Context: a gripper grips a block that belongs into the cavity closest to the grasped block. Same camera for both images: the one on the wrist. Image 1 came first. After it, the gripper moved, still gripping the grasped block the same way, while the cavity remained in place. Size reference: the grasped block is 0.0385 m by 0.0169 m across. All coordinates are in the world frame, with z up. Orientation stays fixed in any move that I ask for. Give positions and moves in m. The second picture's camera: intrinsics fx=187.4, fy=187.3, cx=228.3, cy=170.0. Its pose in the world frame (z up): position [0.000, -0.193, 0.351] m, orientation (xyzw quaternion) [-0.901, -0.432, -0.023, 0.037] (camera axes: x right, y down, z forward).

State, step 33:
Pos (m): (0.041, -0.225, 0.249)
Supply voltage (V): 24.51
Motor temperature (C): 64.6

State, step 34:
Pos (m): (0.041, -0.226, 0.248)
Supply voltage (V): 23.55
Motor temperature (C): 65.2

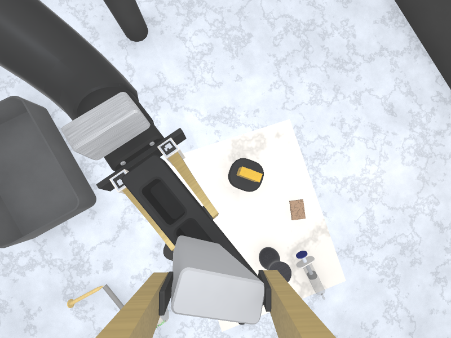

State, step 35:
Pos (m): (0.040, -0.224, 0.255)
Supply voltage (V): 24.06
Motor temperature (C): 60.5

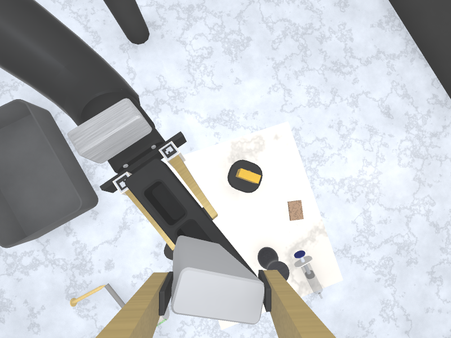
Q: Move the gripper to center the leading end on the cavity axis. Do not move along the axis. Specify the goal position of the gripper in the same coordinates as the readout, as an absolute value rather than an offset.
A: (0.038, -0.223, 0.255)
